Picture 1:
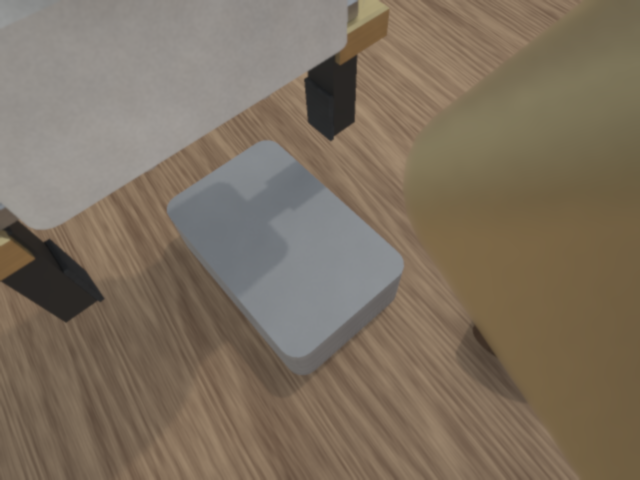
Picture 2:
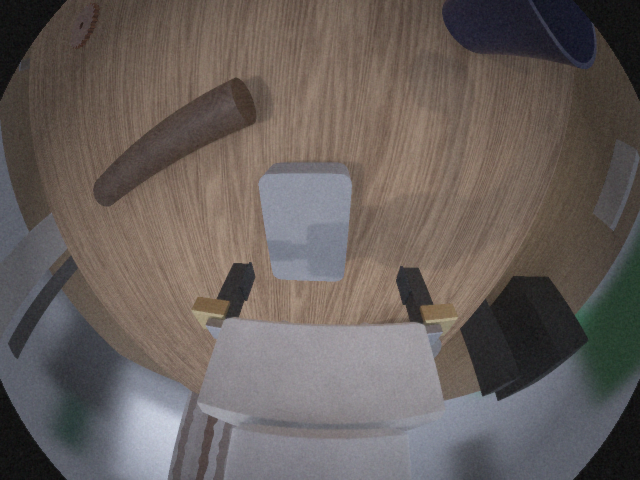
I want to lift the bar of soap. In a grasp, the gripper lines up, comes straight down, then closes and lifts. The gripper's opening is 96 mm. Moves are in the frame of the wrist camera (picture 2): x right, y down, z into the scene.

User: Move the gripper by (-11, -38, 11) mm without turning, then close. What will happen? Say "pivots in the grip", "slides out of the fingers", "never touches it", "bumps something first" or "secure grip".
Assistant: secure grip

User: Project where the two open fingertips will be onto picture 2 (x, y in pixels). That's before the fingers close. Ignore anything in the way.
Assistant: (243, 215) and (377, 217)

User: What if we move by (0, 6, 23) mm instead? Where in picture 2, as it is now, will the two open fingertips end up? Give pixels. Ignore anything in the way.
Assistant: (263, 273) and (387, 276)

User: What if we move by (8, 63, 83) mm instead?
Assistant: (286, 316) and (375, 318)

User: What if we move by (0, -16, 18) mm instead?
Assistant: (260, 245) and (389, 248)

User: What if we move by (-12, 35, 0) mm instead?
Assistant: (239, 317) and (377, 323)

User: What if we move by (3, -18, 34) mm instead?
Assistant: (268, 242) and (386, 244)
